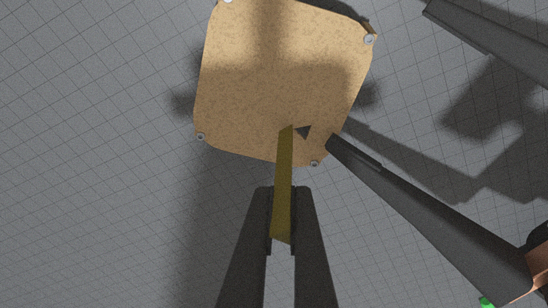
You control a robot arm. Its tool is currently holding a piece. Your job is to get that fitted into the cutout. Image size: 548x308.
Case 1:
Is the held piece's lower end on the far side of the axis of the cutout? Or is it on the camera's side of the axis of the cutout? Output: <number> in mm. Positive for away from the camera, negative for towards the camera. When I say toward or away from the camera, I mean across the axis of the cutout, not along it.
-2
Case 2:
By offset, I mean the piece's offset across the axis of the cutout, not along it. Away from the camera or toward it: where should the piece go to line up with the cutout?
Away from it
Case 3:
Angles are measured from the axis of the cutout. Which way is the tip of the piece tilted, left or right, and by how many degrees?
Right, 2.1 degrees
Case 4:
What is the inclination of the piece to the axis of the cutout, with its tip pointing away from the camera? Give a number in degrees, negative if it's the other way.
1.2
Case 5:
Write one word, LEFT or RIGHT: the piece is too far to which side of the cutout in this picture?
LEFT
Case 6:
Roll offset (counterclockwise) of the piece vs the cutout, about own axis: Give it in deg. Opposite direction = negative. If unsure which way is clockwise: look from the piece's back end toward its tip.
19.3
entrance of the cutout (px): (303,131)
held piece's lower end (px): (288,130)
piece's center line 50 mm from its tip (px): (284,202)
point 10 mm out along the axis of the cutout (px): (304,143)
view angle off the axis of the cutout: 31.6°
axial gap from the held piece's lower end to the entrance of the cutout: 2 mm
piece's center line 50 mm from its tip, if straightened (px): (289,204)
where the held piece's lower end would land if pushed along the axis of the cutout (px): (288,128)
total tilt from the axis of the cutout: 2.4°
